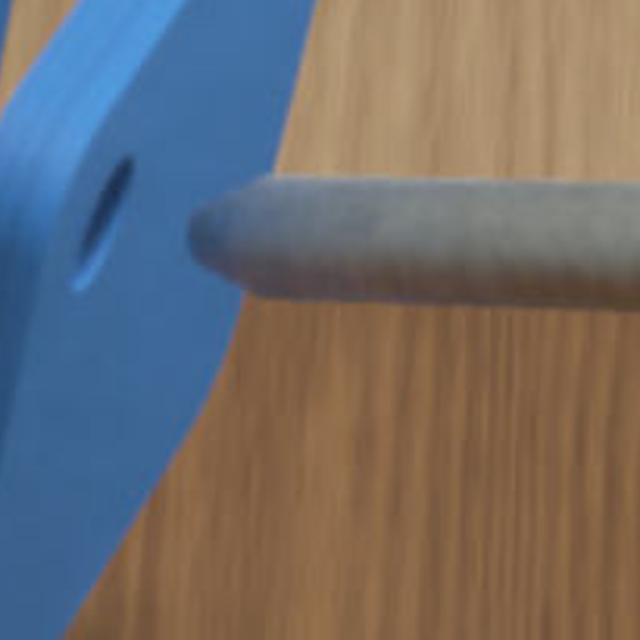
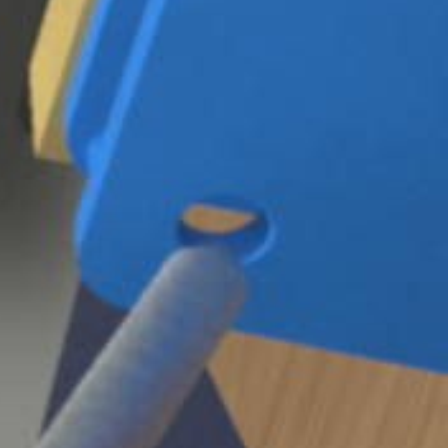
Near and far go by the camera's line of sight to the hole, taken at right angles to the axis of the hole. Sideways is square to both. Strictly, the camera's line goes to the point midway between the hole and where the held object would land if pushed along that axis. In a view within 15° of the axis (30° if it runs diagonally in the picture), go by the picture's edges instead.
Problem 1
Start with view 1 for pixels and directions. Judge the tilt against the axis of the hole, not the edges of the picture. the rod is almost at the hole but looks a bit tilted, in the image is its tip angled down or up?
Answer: its tip is angled down.
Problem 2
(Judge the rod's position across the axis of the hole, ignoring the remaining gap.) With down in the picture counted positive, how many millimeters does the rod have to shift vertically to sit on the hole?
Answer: 1.6 mm
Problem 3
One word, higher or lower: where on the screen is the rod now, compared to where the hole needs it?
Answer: higher
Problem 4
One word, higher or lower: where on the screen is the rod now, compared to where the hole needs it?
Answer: higher
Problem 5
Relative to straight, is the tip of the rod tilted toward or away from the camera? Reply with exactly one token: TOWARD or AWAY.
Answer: AWAY
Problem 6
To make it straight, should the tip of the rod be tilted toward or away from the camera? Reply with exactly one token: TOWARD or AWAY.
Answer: TOWARD
